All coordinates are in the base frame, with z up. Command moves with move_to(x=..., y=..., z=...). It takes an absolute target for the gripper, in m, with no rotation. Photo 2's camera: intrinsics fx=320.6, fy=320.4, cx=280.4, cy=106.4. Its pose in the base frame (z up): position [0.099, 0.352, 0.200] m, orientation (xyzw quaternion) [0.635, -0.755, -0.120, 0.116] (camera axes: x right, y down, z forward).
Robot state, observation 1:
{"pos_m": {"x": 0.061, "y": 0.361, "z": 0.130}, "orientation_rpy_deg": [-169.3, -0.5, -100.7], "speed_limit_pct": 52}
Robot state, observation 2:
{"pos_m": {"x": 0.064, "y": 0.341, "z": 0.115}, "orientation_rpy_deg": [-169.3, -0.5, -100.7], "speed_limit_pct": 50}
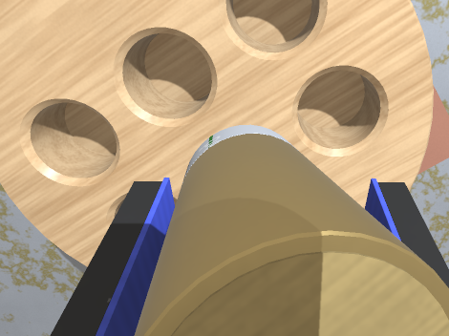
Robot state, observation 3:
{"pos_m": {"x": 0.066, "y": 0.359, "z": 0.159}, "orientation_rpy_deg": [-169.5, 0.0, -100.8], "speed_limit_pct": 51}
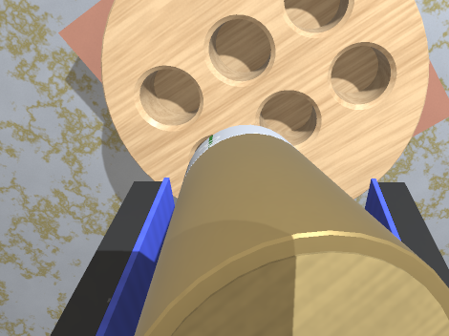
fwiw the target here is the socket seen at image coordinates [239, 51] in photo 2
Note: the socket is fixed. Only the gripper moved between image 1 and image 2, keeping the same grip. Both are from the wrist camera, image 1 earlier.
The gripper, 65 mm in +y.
move_to(x=0.066, y=0.424, z=0.159)
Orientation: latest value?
[-169.5, 0.0, -100.8]
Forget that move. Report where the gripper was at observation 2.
{"x": 0.064, "y": 0.341, "z": 0.115}
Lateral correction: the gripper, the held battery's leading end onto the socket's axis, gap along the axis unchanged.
move_to(x=0.083, y=0.365, z=0.159)
